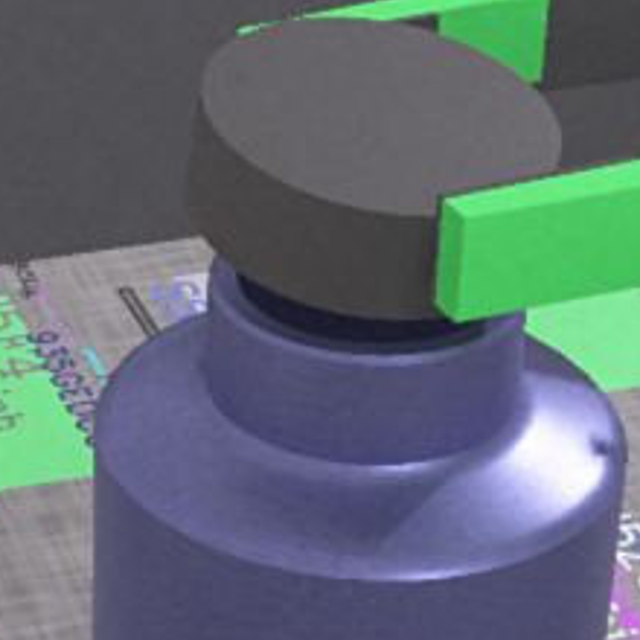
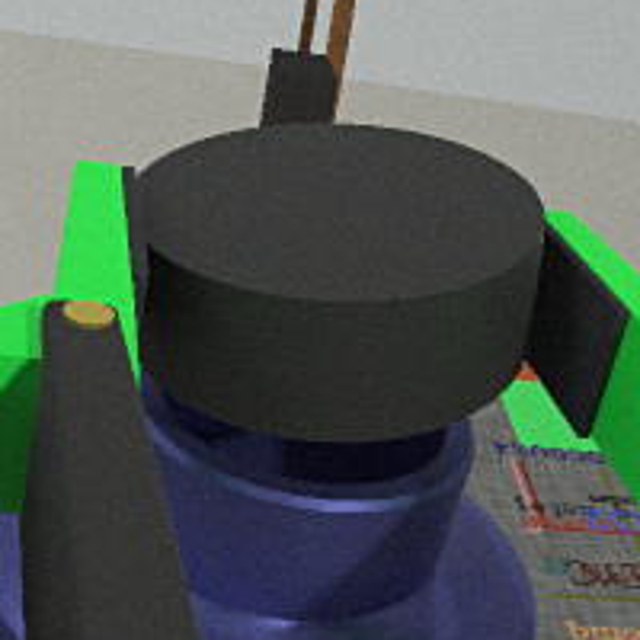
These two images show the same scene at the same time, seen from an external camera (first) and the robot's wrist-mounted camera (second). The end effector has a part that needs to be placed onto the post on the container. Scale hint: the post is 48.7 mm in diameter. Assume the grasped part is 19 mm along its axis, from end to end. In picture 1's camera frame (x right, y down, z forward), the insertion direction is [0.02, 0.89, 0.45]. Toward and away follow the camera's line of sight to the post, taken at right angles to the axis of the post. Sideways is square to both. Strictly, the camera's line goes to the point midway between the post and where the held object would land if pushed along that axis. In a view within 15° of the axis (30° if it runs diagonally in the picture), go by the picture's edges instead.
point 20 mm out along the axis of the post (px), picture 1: (373, 160)
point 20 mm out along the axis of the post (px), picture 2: (336, 267)
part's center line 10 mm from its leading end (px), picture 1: (370, 158)
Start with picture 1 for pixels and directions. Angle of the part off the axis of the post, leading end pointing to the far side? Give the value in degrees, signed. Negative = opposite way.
+6
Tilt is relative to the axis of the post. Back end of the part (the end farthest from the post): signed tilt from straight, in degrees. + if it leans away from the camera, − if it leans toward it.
-6°
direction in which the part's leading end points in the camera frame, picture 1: [-0.09, 0.82, 0.56]
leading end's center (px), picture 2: (328, 325)
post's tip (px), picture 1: (366, 277)
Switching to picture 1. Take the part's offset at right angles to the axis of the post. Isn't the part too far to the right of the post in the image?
No
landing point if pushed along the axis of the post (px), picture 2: (312, 396)
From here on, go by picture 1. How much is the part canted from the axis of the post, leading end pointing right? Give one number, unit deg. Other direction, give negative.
-7
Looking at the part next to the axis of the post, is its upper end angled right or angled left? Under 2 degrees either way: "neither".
right
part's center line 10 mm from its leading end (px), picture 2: (333, 258)
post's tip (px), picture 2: (305, 401)
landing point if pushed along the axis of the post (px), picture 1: (354, 275)
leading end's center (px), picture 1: (358, 212)
